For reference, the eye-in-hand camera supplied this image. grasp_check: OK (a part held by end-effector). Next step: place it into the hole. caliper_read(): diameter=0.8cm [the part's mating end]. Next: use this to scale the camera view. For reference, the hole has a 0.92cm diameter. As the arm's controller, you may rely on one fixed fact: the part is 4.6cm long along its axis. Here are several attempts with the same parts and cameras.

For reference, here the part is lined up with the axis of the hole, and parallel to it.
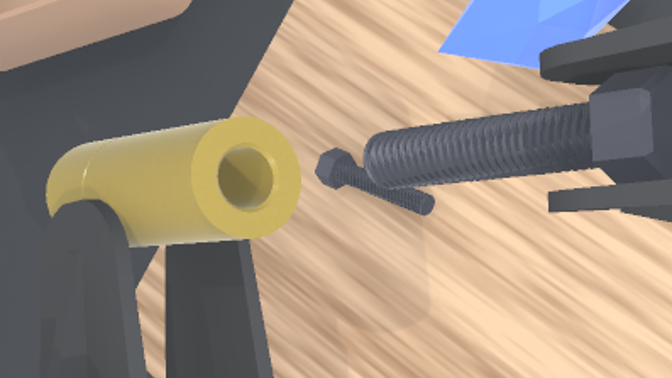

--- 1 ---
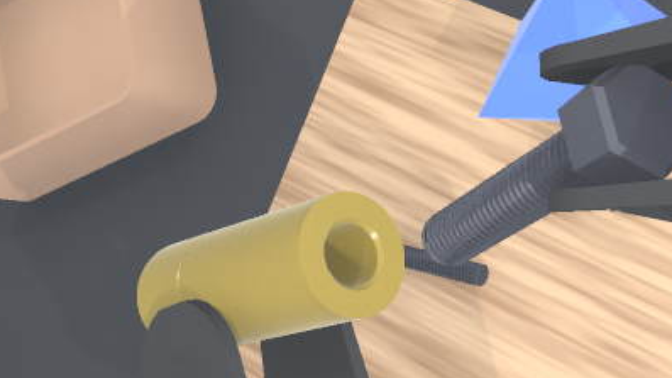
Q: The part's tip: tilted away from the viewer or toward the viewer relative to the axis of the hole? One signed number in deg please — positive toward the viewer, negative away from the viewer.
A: -14
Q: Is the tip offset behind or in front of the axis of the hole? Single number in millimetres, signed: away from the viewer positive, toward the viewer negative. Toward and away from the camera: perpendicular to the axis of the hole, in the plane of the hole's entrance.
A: 5.3
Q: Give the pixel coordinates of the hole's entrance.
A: (354, 254)
